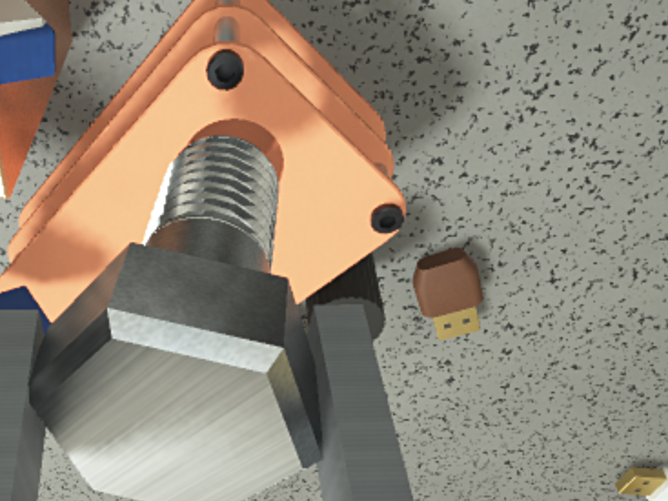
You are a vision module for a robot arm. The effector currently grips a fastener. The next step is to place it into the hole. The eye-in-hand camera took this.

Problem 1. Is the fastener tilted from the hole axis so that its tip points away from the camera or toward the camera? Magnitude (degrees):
3.8° away
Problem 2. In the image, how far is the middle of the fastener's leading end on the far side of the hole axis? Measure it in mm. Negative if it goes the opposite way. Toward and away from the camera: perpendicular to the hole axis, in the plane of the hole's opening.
-8
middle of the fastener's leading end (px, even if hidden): (222, 186)
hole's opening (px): (232, 166)
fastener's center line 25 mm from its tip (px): (204, 272)
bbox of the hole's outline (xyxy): [181, 118, 283, 209]
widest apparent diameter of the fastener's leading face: 104 px
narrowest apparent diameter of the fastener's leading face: 94 px
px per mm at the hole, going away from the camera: 4.5
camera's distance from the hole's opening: 14.0 cm
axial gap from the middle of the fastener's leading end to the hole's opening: 19 mm
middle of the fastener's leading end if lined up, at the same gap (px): (231, 222)
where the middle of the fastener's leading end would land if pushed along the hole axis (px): (224, 131)
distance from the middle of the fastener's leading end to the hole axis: 8 mm
